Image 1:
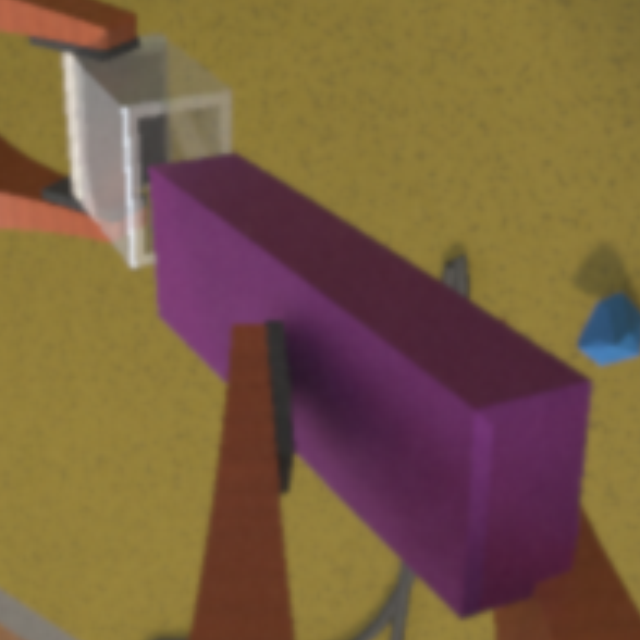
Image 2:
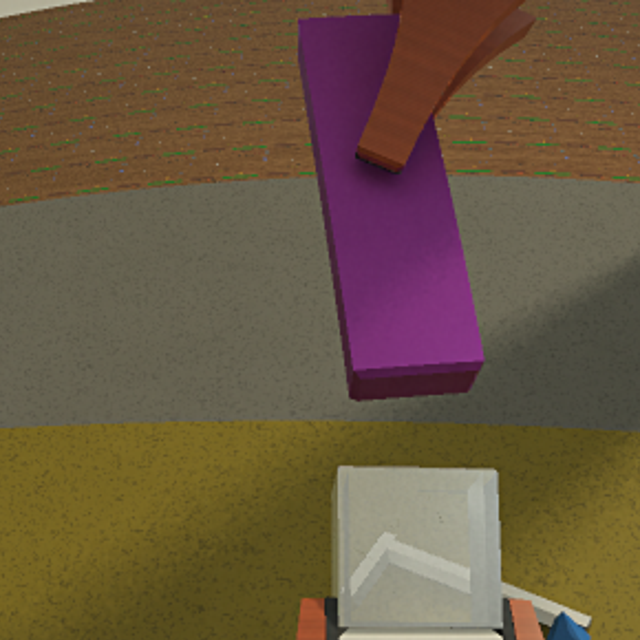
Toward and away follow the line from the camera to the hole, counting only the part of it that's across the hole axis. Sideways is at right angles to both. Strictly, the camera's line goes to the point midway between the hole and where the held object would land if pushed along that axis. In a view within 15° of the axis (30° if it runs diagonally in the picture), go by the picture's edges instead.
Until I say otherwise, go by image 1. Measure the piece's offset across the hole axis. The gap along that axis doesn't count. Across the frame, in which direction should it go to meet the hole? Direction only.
right
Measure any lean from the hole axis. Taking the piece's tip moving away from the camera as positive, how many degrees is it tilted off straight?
4°
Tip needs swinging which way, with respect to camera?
Toward the camera.
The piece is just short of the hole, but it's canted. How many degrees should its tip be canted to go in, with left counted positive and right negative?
-4°
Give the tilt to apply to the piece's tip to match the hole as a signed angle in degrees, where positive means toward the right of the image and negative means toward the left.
+4°
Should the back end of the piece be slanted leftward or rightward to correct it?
It should be slanted leftward.
